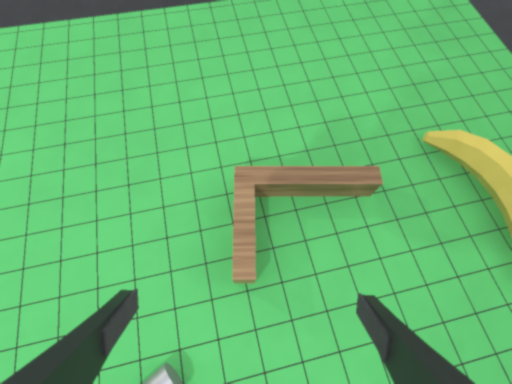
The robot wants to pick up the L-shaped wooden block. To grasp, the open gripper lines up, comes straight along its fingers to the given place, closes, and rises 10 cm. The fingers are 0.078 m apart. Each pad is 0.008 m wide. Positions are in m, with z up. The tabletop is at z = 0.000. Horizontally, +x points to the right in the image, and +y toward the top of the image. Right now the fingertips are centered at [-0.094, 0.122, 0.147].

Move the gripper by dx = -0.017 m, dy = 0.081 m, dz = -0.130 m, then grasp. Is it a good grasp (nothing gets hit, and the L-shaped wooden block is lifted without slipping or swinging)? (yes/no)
yes

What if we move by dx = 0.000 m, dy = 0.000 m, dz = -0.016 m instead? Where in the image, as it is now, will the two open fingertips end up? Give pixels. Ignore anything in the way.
[152, 300] and [342, 304]

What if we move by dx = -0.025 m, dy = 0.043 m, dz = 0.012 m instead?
[77, 174] and [285, 179]

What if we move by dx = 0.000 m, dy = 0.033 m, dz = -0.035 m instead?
[173, 234] and [323, 237]

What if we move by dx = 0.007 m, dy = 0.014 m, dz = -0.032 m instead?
[181, 270] and [343, 274]

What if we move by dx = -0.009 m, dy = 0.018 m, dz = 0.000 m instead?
[121, 247] and [325, 251]

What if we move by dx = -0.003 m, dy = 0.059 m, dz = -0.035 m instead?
[172, 187] and [313, 191]

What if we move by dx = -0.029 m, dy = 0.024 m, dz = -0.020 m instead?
[98, 243] and [271, 247]

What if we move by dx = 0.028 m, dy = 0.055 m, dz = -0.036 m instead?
[228, 195] and [369, 199]
